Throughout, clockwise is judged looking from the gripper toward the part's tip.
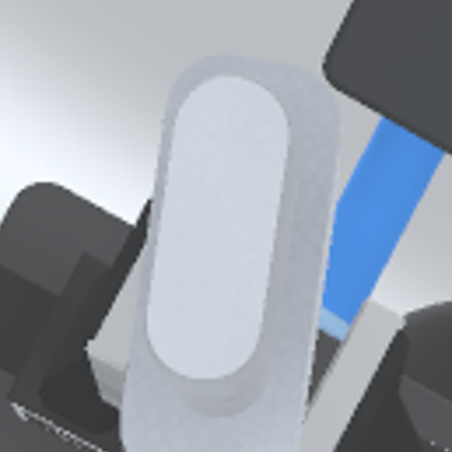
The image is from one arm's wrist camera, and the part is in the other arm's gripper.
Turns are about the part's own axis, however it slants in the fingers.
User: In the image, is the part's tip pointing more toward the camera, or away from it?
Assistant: Toward

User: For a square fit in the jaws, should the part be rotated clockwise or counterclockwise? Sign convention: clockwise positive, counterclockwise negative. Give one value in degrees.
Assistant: -19

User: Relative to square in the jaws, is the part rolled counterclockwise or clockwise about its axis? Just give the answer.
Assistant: Clockwise
